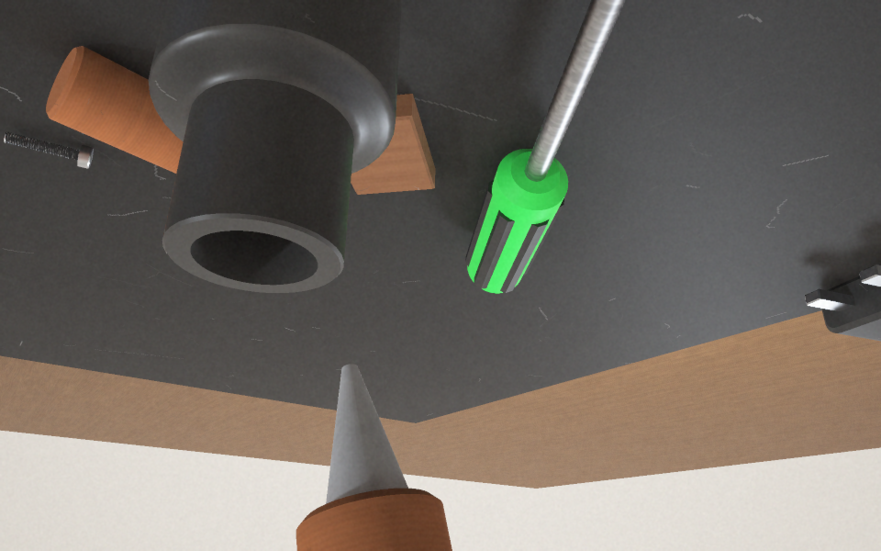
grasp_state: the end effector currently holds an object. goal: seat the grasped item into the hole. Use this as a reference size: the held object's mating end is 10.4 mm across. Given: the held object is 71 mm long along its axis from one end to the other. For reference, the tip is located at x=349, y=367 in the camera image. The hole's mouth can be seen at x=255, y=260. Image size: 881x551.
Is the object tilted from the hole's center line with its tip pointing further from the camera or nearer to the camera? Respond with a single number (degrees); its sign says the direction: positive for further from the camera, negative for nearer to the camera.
12
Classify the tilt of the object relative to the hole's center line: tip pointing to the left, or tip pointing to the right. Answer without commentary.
left
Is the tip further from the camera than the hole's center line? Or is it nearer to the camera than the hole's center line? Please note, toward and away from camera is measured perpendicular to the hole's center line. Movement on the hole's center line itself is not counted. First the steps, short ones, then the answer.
Tip at x=349, y=367, hole at x=255, y=260
Gap along the axis ≈ 11.7 mm
Pushed straight in, it lands at x=355, y=285
Its miss has a component of 14.3 px further from the camera
Scale that way ≈ 3.08 px/mm
Offset = 14.3 / 3.08 = 4.6 mm
Answer: further
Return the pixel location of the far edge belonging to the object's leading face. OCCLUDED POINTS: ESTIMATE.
x=349, y=371
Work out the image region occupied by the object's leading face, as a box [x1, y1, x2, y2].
[341, 363, 357, 371]
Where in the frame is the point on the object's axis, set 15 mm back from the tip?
x=365, y=481
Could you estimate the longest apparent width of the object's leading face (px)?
16
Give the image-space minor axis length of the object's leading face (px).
7
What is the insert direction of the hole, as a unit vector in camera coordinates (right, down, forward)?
[0.01, -0.91, 0.41]
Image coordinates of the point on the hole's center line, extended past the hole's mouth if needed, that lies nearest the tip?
x=242, y=348
